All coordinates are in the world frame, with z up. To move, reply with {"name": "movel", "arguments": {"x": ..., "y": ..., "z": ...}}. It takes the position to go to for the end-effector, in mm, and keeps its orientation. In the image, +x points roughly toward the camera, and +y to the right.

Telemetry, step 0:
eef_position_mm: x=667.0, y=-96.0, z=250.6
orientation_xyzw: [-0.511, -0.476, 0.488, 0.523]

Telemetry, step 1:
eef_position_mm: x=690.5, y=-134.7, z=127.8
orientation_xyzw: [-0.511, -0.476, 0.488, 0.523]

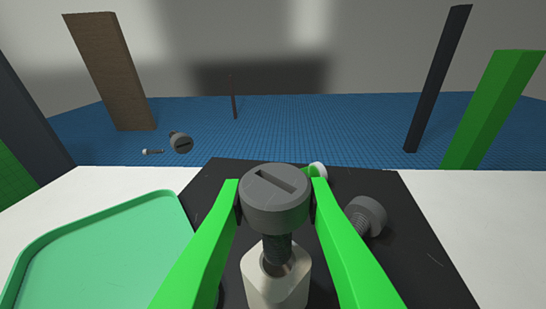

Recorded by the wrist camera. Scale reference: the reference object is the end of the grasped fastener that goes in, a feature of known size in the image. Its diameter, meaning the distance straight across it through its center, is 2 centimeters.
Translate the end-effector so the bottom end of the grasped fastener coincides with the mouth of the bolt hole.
{"name": "movel", "arguments": {"x": 694.9, "y": -135.1, "z": 126.3}}

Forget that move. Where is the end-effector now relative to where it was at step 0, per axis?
x=23.5, y=-38.7, z=-122.8

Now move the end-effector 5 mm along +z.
{"name": "movel", "arguments": {"x": 690.5, "y": -134.7, "z": 132.8}}
